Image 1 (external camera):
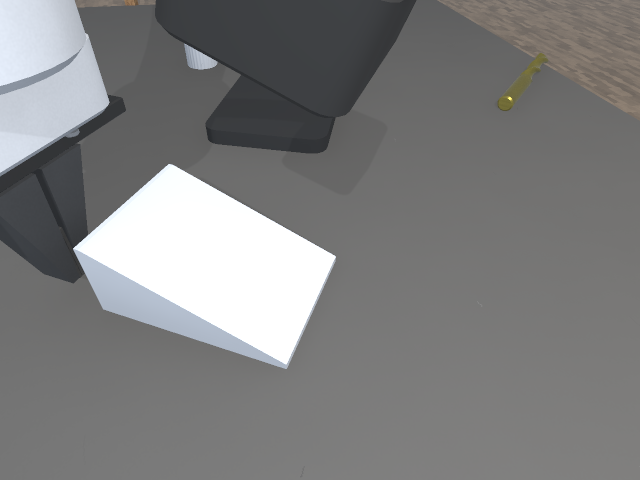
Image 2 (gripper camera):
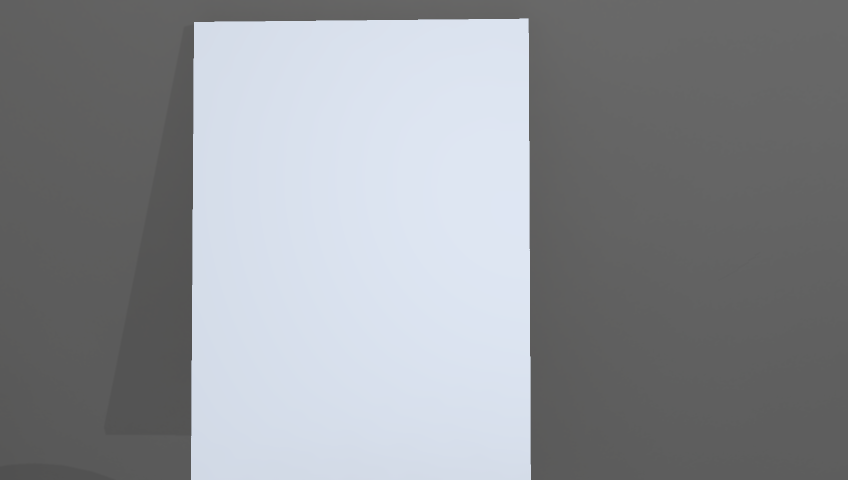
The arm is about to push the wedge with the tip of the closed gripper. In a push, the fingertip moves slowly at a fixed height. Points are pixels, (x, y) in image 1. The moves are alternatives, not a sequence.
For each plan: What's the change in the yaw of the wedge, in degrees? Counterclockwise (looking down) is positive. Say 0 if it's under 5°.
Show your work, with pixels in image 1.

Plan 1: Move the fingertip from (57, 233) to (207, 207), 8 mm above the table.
Center of mass: (199, 258)
Looking along the push, its line passes 37 mm left of the center of mass.
Pushing on the left turns it clockwise.
Answer: -27

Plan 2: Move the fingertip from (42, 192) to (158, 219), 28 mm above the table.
Center of mass: (199, 258)
The line of the push goes through the center of mass.
That leaves almost no lever to turn it.
Answer: 0

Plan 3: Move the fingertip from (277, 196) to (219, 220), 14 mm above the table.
Center of mass: (199, 258)
Looking along the push, its line passes 14 mm right of the center of mass.
Pushing on the right turns it counterclockwise.
Answer: 9

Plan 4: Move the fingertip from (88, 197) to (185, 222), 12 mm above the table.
Center of mass: (199, 258)
Looking along the push, its line passes 17 mm left of the center of mass.
Pushing on the left turns it clockwise.
Answer: -8

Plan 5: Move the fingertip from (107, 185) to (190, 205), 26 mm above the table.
Center of mass: (199, 258)
Looking along the push, its line passes 13 mm left of the center of mass.
Pushing on the left turns it clockwise.
Answer: -12
